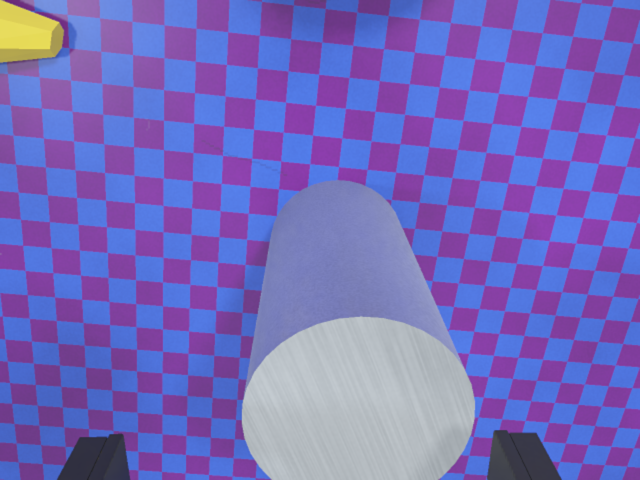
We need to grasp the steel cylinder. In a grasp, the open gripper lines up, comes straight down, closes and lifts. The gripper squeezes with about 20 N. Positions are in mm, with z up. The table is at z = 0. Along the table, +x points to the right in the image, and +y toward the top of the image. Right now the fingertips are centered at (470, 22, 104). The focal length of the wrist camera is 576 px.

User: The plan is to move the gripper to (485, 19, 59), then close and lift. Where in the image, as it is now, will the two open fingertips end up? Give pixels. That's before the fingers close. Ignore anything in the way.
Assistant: (241, 339) and (492, 337)

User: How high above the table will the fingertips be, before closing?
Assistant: 59 mm

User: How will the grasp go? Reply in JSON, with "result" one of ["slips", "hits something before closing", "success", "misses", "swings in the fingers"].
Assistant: {"result": "success"}

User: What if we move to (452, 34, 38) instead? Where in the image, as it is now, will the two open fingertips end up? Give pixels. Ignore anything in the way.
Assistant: (126, 251) and (357, 250)
